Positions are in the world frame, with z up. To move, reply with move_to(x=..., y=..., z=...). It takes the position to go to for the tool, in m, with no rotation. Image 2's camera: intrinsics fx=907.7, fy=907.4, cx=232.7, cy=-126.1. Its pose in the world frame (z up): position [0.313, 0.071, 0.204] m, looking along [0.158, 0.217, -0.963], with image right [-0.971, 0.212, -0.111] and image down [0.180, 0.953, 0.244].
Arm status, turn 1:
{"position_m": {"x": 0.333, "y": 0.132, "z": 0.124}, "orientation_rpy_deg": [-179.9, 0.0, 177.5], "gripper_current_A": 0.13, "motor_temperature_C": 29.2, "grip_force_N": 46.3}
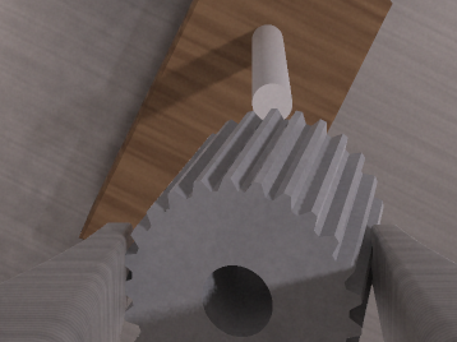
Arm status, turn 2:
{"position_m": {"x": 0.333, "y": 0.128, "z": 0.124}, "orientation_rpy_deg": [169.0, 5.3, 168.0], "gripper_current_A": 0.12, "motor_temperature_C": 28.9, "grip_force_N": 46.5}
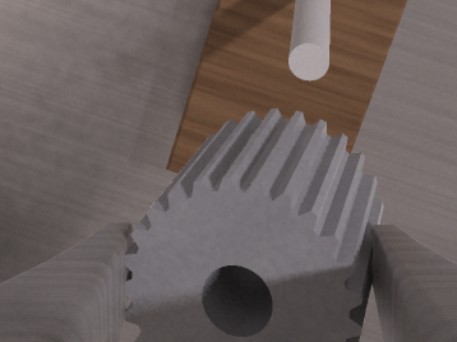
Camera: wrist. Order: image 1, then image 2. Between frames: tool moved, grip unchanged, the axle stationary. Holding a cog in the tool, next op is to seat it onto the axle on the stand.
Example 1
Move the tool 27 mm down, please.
move_to(x=0.333, y=0.128, z=0.097)

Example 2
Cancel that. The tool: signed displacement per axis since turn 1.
{"x": 0.000, "y": -0.004, "z": 0.000}

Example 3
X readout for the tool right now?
0.333 m
